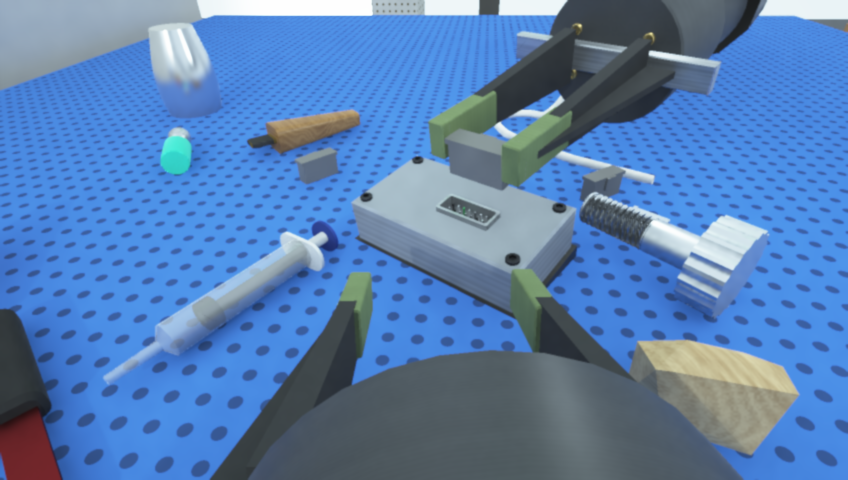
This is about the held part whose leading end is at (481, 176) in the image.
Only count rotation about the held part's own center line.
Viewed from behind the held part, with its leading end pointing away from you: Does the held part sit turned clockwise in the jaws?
no

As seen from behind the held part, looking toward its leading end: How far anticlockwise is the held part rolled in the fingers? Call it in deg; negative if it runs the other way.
3.5

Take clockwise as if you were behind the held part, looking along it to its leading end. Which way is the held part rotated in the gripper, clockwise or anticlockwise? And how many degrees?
3.5 degrees anticlockwise

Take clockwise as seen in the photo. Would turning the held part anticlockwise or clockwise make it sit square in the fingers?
clockwise
